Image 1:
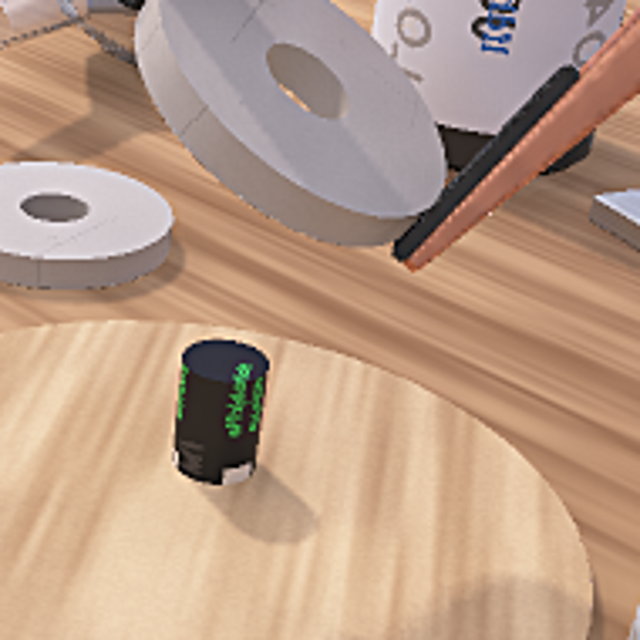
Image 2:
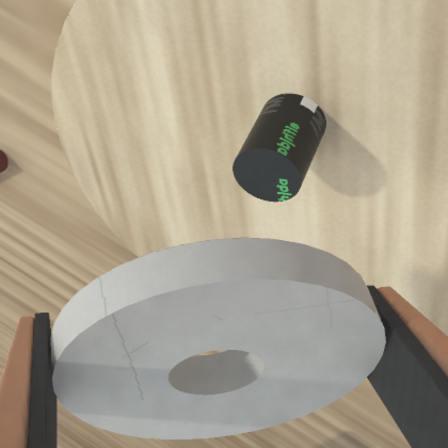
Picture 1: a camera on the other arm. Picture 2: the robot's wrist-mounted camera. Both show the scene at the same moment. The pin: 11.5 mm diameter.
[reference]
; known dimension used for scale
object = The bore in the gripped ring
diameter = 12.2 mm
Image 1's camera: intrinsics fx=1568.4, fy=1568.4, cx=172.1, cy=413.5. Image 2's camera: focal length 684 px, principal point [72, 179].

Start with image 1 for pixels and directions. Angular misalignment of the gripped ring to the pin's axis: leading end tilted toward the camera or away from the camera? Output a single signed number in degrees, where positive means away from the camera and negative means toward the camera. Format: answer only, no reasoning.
+14
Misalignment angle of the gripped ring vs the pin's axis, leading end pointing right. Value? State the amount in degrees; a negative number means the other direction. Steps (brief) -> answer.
Leading end at [280, 114]
10 mm back along its center line: [329, 55]
If it were straight, that would be at [290, 33]
The difference has a component of 41.0 px right
At about 8.54 px/mm, that's 41.0 / 8.54 = 4.8 mm
Its tail end leans asin(4.8 / 10) = 29° that way, so its leading end points left
Answer: -29
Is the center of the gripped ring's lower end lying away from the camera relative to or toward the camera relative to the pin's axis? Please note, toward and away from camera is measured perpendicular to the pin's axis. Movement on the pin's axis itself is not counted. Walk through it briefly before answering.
Image 1: leading end at [280, 114], pin at [225, 360]
Image 2: leading end at [207, 333], pin at [266, 175]
Let g be the gap along the axis, d the offset away from image 1's camera, and s the offset to the right in image 1
s ≈ 3.0 mm
In image 1 it looks 30.3 mm out along the axis: 0.88 g + 0.48 d = 30.3
In image 2 it looks 22.1 mm out along the axis: 0.7 g - 0.62 d - 0.35 s = 22.1
Solving: g = 33.9 mm, d = 1.0 mm
Answer: Away
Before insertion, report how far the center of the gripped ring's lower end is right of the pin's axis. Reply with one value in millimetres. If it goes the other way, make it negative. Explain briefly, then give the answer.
Leading end at [280, 114], pin at [225, 360]
Gap along the axis ≈ 34.0 mm
Pushed straight on, it lands at [248, 359]
Its miss has a component of 22.4 px right
Scale that way ≈ 7.59 px/mm
Offset = 22.4 / 7.59 = 3.0 mm
Answer: +3.0
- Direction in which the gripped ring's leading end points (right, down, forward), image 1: [-0.53, 0.56, 0.64]
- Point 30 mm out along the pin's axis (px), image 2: [199, 311]
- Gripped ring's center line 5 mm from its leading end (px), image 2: [214, 367]
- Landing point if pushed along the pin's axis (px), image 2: [282, 171]
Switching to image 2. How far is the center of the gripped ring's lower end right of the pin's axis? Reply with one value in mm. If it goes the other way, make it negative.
+2.1
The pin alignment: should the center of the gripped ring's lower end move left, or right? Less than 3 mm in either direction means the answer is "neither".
neither
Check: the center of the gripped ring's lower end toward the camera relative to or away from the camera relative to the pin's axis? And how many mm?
Toward, 2.3 mm
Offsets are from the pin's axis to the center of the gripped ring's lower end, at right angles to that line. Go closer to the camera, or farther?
Farther.
